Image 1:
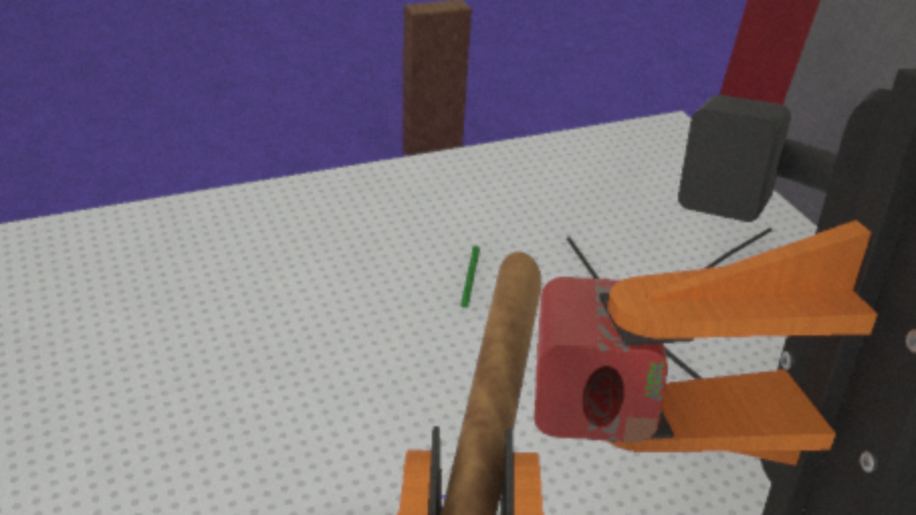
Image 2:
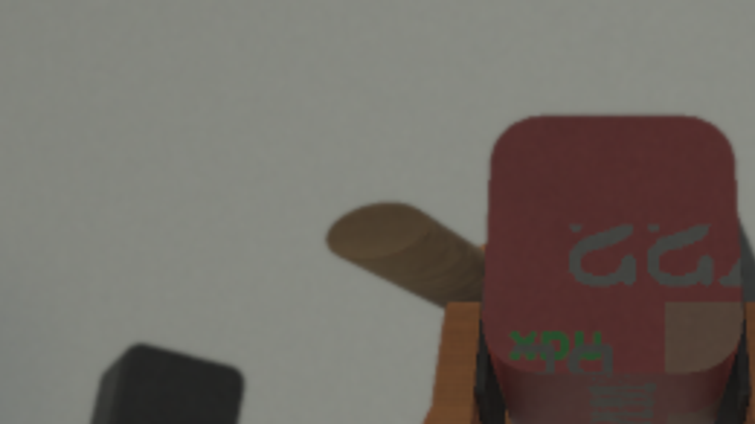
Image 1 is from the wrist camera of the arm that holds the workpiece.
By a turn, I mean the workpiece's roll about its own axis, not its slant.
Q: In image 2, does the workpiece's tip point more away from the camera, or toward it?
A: Toward
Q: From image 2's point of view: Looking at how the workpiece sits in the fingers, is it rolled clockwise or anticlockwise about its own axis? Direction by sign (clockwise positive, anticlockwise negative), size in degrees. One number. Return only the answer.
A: 2
